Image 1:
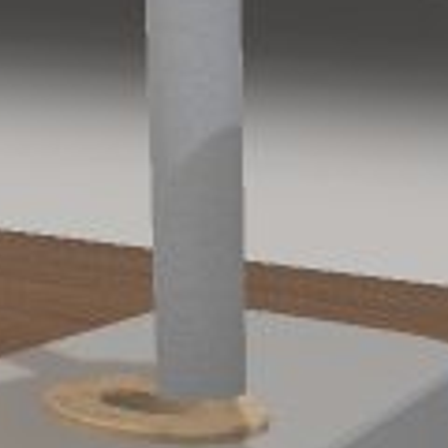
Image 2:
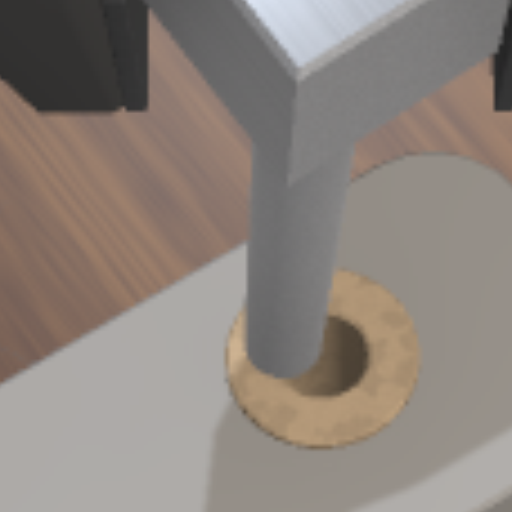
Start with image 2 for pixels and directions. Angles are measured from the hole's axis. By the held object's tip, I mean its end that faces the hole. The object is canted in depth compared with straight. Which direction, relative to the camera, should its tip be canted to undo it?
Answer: Toward the camera

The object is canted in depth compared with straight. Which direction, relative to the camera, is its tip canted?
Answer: Away from the camera

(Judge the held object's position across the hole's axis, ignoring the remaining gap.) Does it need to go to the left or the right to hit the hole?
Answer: right

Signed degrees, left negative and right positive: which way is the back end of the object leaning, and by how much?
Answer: +4.7°

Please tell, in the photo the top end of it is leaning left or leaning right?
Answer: right

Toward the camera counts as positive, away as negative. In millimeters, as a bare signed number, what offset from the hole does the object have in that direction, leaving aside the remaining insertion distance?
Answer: -1

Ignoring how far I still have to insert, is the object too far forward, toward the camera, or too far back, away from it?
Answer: It's too far back.
